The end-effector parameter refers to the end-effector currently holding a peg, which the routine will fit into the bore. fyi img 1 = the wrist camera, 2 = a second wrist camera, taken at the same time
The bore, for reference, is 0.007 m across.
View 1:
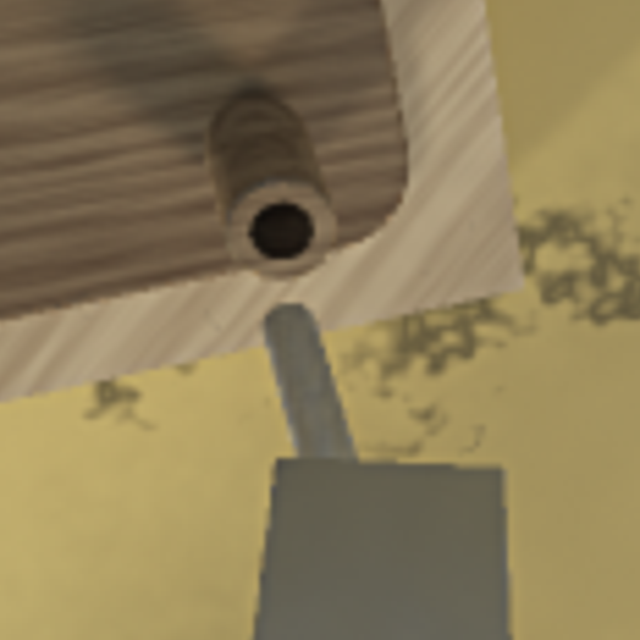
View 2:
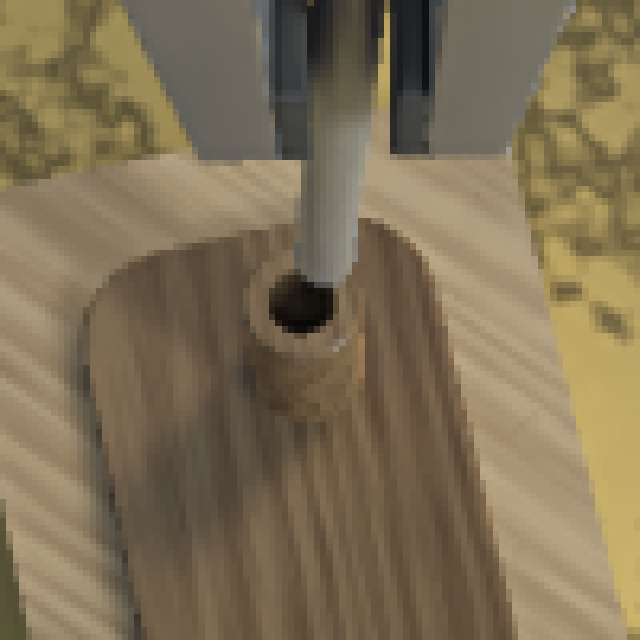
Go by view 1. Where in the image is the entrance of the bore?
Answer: (281,231)
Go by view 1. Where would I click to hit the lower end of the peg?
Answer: (288,325)
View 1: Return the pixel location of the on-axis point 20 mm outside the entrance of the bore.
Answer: (309,323)
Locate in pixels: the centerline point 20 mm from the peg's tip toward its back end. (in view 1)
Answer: (322,440)
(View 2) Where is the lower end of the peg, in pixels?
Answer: (324,258)
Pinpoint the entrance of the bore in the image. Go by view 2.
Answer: (301,302)
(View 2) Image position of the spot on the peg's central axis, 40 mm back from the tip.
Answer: (343,60)
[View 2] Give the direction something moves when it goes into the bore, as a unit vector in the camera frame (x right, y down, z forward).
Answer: [0.01, 0.17, 0.99]
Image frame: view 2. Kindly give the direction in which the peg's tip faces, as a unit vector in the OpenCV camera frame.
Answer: [-0.05, 0.19, 0.98]
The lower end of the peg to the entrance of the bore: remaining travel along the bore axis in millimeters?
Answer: 15.6 mm
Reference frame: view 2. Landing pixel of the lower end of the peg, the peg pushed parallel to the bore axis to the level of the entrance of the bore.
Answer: (328,314)
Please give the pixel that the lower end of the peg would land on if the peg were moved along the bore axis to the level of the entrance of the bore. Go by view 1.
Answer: (269,254)
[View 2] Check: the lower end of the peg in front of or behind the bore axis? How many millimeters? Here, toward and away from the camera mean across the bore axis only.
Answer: in front, 1.6 mm
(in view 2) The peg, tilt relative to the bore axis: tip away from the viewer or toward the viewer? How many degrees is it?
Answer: toward, 1°
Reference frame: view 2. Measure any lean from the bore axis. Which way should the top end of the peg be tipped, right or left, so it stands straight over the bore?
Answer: It should be tipped left.
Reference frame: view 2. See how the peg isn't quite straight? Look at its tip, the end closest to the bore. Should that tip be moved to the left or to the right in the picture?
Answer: Right
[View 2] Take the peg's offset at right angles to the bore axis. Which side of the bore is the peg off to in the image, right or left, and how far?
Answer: Right, 2.6 mm
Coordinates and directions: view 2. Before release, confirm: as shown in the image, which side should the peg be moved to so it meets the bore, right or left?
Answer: Left
